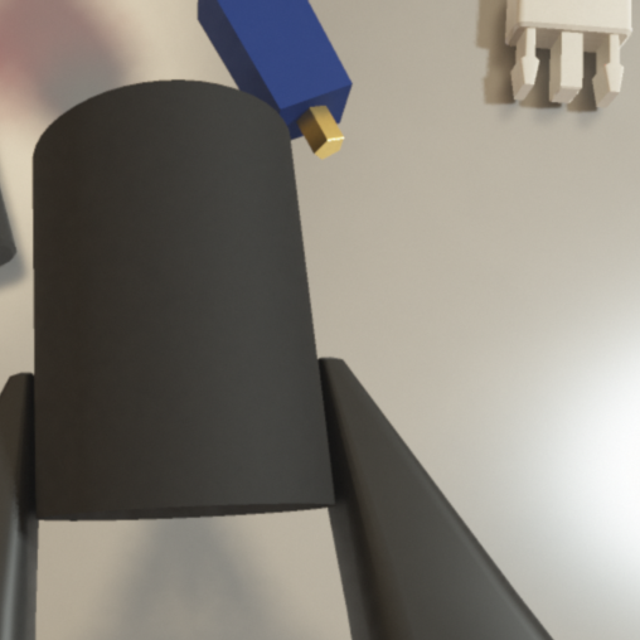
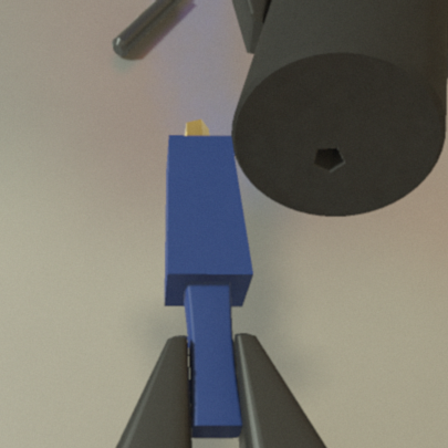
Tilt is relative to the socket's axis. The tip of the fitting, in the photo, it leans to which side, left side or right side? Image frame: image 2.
left
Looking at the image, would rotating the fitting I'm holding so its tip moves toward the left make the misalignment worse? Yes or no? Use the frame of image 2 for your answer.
Yes
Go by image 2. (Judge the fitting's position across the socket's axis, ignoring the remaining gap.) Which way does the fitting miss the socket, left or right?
left
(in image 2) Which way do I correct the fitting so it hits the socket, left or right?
right
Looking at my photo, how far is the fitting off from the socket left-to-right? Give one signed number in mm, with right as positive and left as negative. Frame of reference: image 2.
-22.4 mm
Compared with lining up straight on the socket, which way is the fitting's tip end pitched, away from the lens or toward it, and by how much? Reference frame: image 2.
Toward the lens, 5°
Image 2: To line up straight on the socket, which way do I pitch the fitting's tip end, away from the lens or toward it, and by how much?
Away from the lens, 5°
